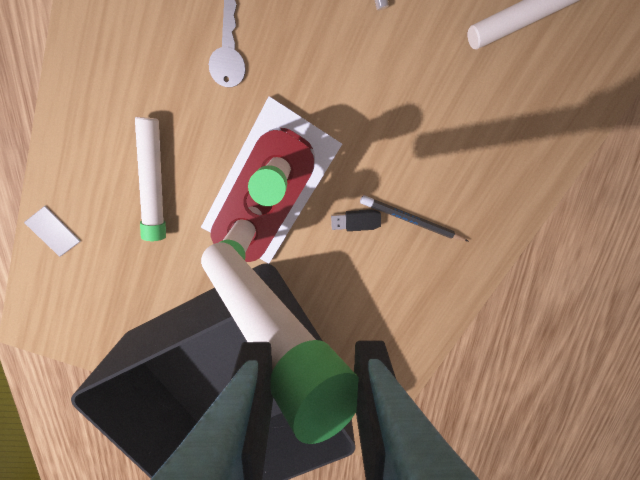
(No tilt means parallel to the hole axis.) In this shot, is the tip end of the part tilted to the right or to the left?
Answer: It's tilted to the left.
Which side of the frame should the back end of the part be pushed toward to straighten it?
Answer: Left
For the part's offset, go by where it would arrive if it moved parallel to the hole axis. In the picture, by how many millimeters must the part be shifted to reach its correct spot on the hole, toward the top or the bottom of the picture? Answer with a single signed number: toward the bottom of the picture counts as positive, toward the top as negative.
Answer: -5 mm
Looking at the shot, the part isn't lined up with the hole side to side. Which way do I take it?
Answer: Right
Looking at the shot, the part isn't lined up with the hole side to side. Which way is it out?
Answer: Left
